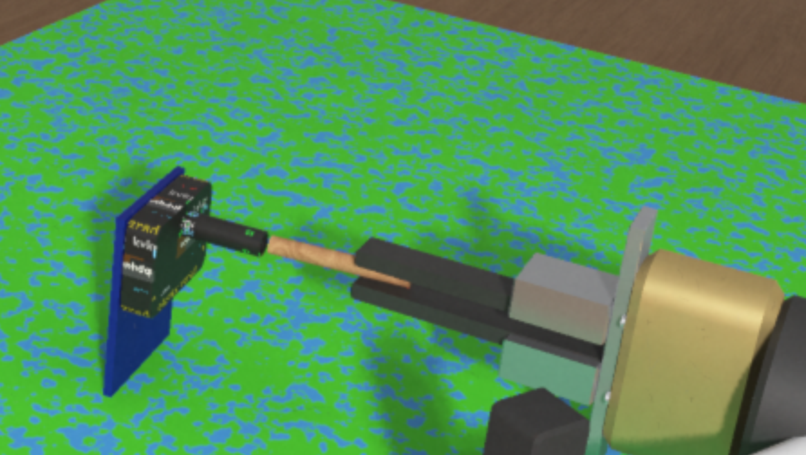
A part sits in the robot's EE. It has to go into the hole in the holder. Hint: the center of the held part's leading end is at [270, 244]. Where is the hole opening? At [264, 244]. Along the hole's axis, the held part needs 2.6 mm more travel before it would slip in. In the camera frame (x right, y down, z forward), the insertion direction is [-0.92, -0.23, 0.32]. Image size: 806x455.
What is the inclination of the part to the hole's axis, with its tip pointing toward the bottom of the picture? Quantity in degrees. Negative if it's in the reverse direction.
2

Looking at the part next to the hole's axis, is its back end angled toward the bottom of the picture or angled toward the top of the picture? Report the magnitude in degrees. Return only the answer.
up, 2°

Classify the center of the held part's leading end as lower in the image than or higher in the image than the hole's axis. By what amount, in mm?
higher, 1 mm

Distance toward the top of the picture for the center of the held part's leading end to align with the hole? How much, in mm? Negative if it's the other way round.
-1
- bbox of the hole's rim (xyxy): [260, 234, 267, 254]
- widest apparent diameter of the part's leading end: 19 px
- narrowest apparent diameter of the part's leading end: 3 px
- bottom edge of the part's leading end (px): [268, 253]
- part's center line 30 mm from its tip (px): [338, 260]
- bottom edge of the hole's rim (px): [261, 254]
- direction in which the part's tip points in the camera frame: [-0.95, -0.22, 0.23]
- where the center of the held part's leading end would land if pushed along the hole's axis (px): [264, 242]
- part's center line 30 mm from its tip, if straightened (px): [336, 262]
